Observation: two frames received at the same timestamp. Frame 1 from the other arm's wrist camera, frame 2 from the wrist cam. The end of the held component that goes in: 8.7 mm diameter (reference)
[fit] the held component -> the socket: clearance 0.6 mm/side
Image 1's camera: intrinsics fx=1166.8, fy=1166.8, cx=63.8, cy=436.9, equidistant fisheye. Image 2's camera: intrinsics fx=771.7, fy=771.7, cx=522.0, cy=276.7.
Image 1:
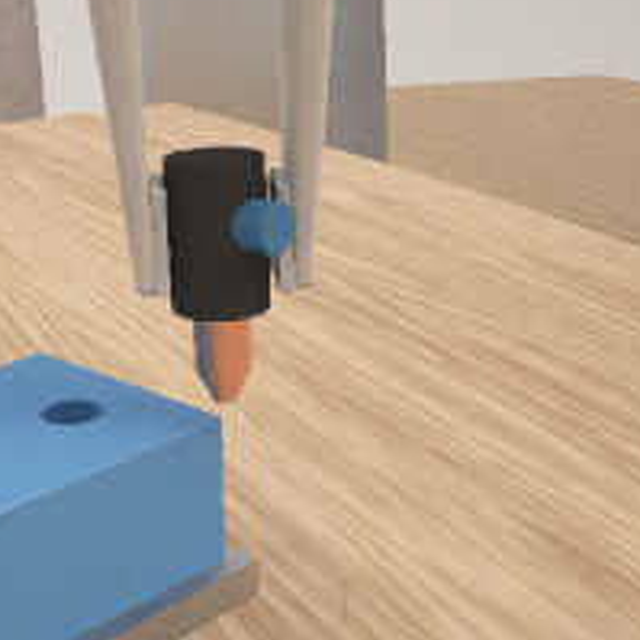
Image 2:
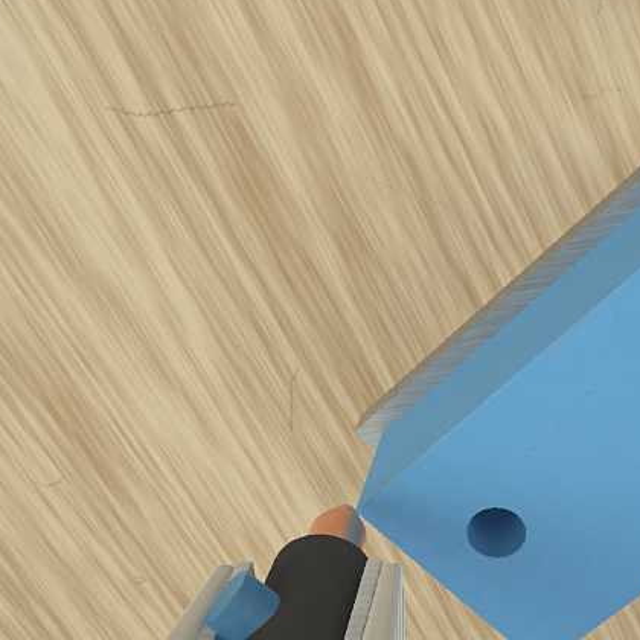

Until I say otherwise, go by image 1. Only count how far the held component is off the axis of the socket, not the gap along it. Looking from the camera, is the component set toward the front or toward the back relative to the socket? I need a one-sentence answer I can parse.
It is set toward the front.
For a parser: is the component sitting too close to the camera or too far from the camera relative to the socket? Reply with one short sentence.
It is too close to the camera.
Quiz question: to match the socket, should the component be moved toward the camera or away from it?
Away from it
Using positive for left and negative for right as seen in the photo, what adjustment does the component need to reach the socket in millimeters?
+23.8 mm
